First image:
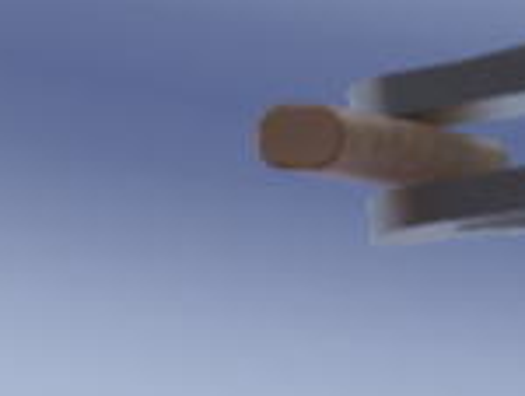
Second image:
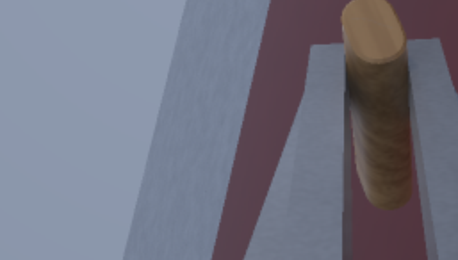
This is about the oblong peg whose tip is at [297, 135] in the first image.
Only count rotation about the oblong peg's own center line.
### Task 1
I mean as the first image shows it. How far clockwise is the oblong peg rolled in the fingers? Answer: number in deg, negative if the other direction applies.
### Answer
+16
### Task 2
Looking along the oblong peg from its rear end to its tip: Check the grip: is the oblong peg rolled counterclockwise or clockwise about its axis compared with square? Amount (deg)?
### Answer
Counterclockwise, 16°
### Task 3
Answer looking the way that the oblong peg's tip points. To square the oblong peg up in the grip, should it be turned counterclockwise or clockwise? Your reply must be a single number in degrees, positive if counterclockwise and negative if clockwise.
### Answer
-16
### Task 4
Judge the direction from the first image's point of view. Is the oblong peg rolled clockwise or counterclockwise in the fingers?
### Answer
Clockwise
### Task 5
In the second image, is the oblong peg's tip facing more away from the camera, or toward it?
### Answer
Away
